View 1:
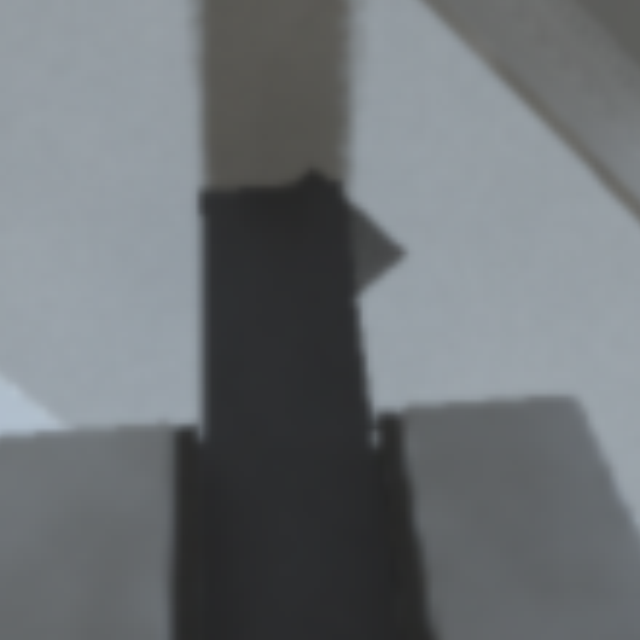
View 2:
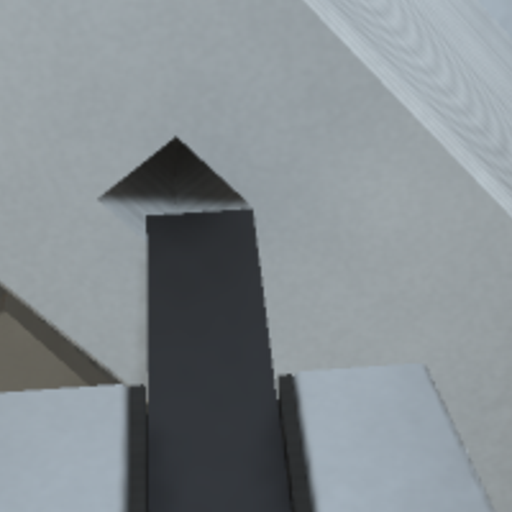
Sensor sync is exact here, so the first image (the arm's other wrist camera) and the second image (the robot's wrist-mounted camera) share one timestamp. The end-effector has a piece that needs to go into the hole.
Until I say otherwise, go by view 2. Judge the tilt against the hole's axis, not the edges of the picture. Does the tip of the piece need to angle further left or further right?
Further right

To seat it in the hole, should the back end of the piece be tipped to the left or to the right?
left

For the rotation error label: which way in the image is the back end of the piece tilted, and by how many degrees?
Right, 3°

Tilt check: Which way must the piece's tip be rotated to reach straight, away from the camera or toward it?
The tip must be rotated 3° toward the camera.

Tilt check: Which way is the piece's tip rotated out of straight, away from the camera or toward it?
The tip is rotated 3° away from the camera.

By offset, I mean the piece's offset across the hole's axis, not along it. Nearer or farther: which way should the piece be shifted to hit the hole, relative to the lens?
Nearer

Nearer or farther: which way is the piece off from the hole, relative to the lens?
Farther

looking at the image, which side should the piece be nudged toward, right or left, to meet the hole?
left

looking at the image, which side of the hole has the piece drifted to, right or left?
right
